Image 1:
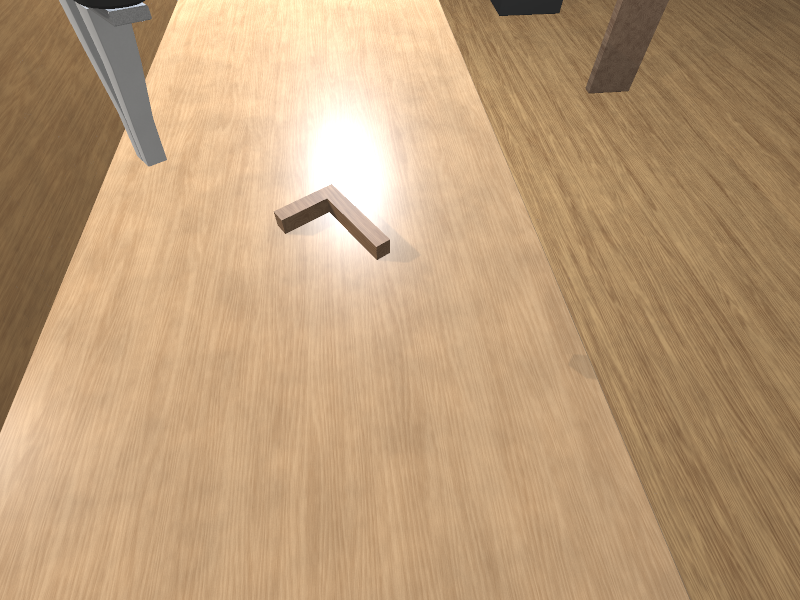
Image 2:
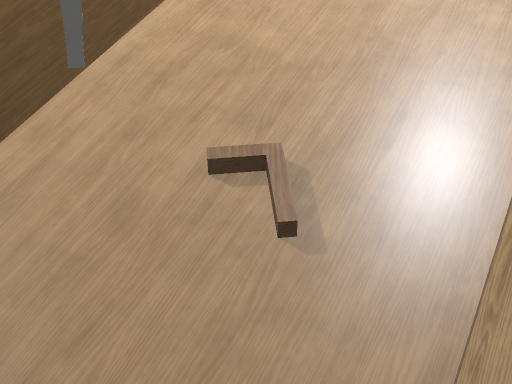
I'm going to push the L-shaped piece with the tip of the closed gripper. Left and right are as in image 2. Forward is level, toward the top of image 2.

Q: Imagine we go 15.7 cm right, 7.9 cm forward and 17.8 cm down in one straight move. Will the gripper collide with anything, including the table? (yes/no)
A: yes
